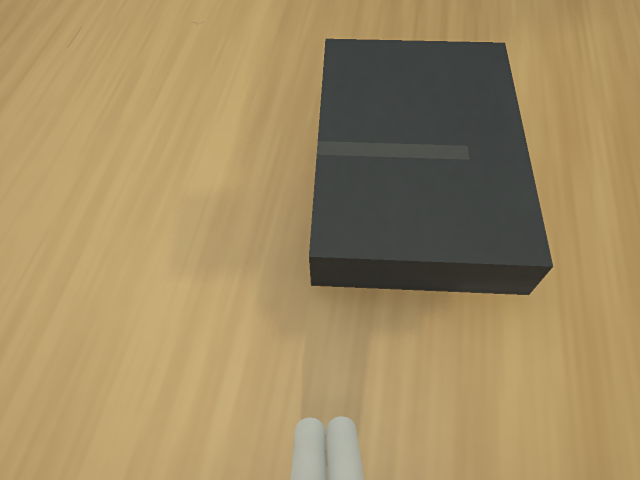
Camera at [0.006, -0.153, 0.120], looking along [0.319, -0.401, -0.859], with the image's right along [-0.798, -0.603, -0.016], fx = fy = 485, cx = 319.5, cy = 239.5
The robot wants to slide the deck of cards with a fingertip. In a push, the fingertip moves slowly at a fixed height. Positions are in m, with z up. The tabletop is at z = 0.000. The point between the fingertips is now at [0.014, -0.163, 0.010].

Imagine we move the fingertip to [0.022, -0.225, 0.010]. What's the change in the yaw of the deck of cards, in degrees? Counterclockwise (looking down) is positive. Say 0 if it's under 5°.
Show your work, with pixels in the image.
The push goes from [326, 460] to [442, 236].
In the image, it goes mostly up.
The center of mass is at [416, 153].
The push's line passes right of the center of mass.
Pushing up, right of the center of mass, turns it counterclockwise.
Answer: 9
